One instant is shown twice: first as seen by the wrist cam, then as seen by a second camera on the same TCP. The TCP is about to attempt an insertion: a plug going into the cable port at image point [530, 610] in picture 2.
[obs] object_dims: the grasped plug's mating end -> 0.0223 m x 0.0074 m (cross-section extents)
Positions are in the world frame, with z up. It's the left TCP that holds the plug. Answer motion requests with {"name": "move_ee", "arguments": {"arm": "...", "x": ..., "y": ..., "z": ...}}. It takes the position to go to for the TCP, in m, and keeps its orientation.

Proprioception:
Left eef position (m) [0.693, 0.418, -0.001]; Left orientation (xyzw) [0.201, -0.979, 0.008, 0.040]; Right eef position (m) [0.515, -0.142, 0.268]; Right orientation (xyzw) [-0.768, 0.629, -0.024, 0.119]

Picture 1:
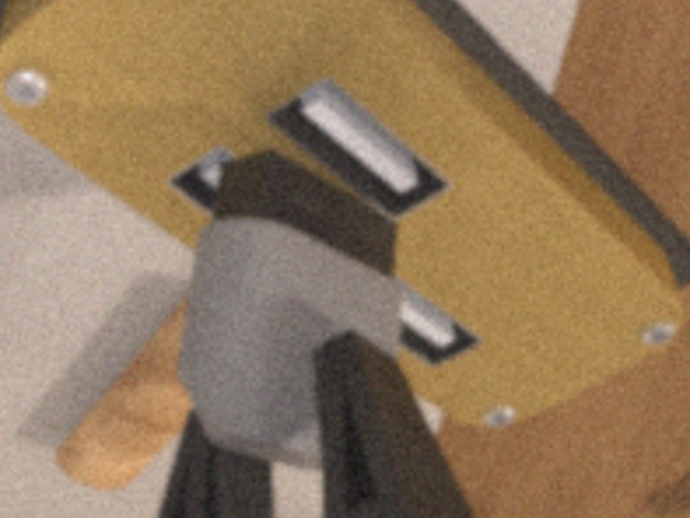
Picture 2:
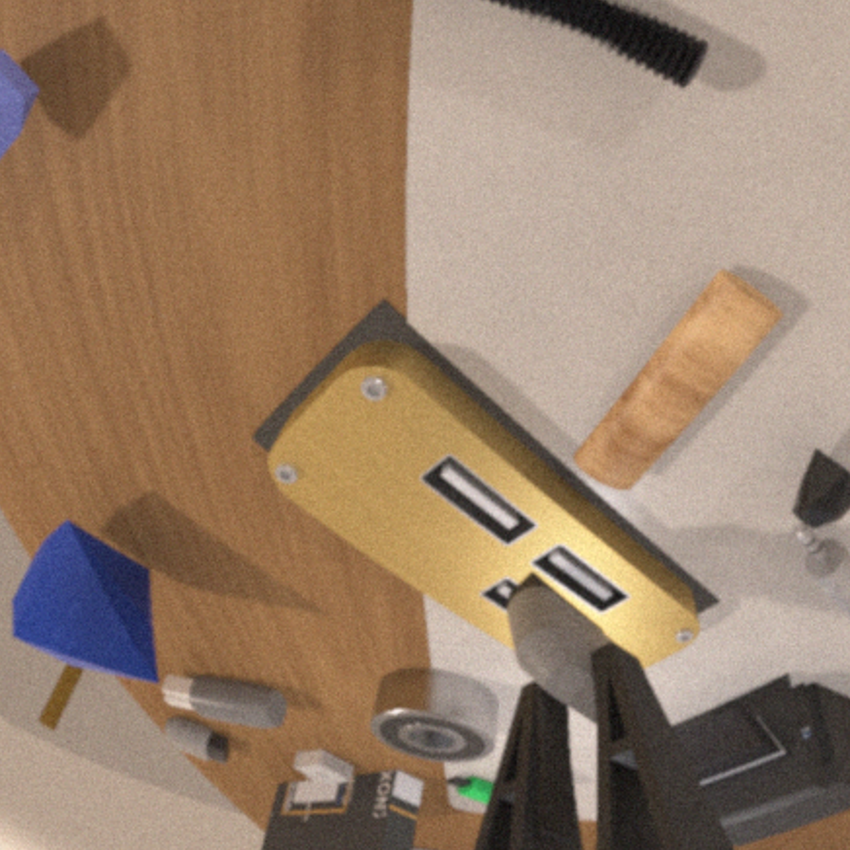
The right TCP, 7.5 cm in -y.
{"name": "move_ee", "arguments": {"arm": "right", "x": 0.515, "y": -0.217, "z": 0.268}}
